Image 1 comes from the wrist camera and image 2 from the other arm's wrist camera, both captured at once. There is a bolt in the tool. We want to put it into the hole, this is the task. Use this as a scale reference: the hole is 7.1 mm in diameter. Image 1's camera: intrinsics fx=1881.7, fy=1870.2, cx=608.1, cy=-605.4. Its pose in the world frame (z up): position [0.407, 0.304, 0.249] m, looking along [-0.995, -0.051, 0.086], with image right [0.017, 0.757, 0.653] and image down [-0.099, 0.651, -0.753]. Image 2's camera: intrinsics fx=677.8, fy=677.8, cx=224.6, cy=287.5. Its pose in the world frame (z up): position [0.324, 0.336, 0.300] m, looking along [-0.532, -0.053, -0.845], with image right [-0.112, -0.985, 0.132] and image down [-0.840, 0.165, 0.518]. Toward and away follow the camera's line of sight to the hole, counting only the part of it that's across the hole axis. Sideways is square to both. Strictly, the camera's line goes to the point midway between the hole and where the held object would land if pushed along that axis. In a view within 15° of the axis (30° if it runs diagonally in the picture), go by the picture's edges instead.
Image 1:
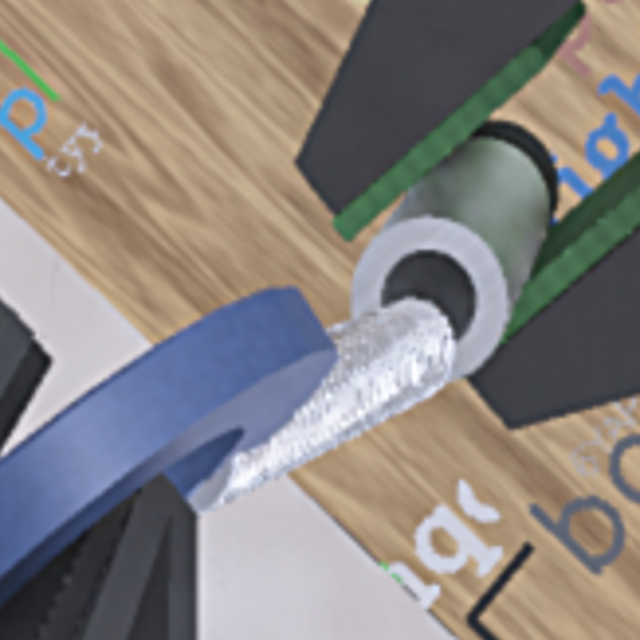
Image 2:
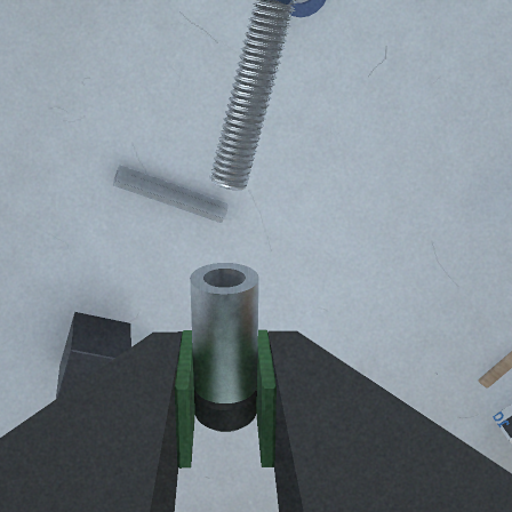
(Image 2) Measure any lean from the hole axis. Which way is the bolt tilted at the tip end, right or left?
Left
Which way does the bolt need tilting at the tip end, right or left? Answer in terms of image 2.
Right
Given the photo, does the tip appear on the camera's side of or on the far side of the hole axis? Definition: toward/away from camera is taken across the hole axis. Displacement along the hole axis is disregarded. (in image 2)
Camera's side
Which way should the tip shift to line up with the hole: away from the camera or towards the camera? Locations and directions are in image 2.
Away
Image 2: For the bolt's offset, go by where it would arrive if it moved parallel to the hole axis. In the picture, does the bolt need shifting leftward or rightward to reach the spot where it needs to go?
It needs shifting leftward.
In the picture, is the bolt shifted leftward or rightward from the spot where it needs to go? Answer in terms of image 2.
It's shifted rightward.
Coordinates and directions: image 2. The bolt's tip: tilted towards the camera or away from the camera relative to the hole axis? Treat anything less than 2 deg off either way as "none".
none
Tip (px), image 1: (412, 348)
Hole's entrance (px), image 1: (428, 300)
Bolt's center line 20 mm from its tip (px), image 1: (272, 412)
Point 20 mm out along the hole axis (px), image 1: (363, 413)
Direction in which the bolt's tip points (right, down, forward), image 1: [0.28, 0.29, 0.91]
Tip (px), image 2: (227, 183)
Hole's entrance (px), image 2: (224, 277)
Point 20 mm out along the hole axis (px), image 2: (223, 162)
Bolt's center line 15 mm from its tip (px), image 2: (253, 83)
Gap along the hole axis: 18 mm
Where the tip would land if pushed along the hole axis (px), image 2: (228, 289)
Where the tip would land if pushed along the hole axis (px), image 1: (465, 254)
